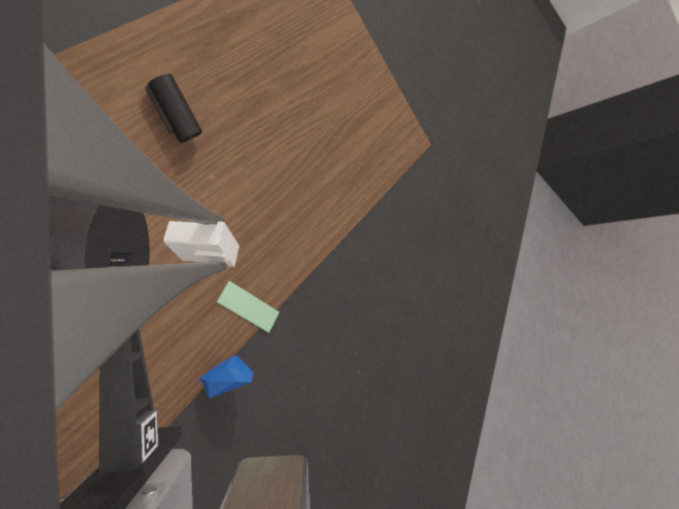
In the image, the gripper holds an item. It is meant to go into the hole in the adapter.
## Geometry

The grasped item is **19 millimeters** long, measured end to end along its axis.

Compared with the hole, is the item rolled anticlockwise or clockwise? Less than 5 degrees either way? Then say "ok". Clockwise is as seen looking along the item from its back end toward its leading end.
Clockwise
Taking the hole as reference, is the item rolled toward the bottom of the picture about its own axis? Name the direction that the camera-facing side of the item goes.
No
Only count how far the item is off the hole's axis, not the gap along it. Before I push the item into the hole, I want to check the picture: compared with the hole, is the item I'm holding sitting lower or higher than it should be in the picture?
higher
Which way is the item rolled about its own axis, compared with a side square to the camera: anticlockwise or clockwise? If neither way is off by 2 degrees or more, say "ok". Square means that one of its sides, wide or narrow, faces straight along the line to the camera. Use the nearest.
Clockwise
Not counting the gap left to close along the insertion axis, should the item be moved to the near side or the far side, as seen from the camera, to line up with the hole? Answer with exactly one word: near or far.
far
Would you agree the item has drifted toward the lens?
Yes
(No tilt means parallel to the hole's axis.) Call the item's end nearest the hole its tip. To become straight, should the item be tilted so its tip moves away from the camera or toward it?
It should be tilted so its tip moves toward the camera.
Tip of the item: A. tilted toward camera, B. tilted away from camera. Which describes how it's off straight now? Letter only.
B
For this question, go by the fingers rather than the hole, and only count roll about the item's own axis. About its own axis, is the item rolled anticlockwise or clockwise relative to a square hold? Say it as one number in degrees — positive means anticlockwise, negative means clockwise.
-25
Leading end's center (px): x=175, y=241
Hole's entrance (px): x=122, y=264
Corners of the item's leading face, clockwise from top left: x=168, y=220, x=187, y=241, x=182, y=261, x=162, y=241
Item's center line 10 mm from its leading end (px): x=204, y=243
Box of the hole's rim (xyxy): [109, 252, 132, 276]
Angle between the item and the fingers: 86 degrees
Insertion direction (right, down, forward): [-1.00, -0.04, -0.04]
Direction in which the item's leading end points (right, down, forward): [-0.99, -0.07, 0.10]
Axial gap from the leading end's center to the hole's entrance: 18 mm
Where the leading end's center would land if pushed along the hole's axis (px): x=119, y=239
